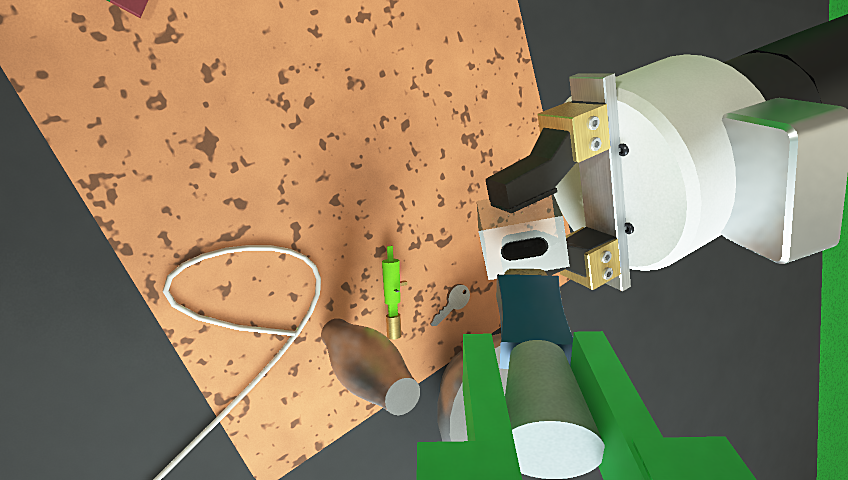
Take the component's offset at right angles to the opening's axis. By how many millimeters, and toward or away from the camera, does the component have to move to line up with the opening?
4.5 mm toward the camera.

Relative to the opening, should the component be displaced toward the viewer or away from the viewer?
Toward the viewer

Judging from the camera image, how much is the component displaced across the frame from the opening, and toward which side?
1.7 mm toward the left

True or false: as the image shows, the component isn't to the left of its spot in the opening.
False

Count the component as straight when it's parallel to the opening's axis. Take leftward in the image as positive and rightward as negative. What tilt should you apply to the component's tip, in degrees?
2°

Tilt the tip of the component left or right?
Left

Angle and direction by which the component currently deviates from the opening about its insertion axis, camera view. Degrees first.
12° clockwise
